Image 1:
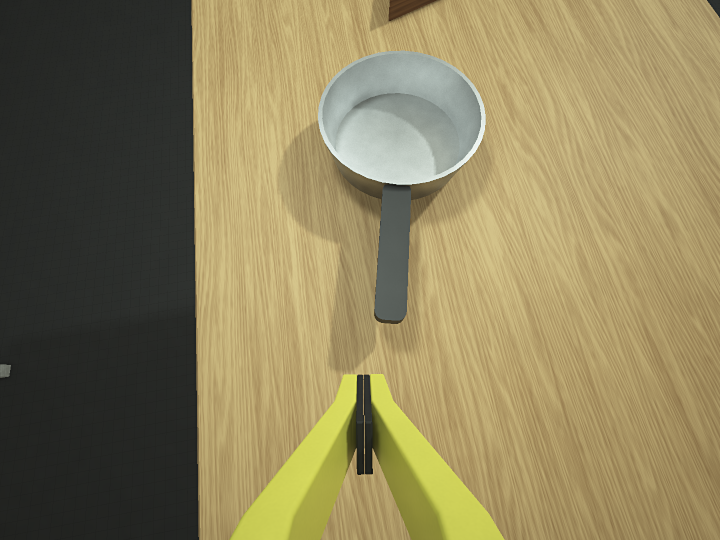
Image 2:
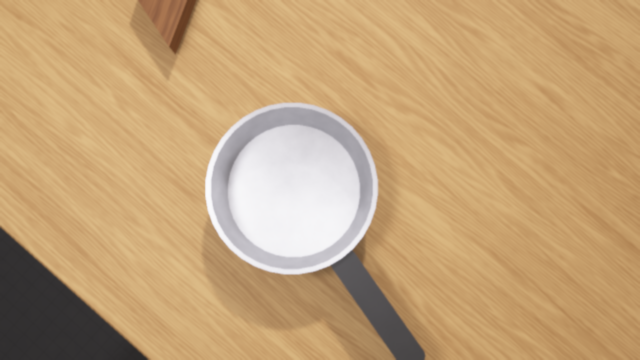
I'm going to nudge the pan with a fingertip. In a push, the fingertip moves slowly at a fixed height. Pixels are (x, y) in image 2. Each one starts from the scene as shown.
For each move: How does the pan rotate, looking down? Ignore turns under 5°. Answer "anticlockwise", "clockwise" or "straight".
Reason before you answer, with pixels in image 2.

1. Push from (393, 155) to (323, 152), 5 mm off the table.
Center of mass: (298, 197)
Looking along the push, its line passes 41 mm right of the center of mass.
Pushing on the right turns it counterclockwise.
Answer: anticlockwise

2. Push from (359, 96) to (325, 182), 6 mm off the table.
Center of mass: (298, 197)
Looking along the push, its line passes 17 mm left of the center of mass.
Pushing on the left turns it clockwise.
Answer: clockwise

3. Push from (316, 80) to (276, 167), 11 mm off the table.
Center of mass: (298, 197)
Looking along the push, its line passes 28 mm right of the center of mass.
Pushing on the right turns it counterclockwise.
Answer: anticlockwise
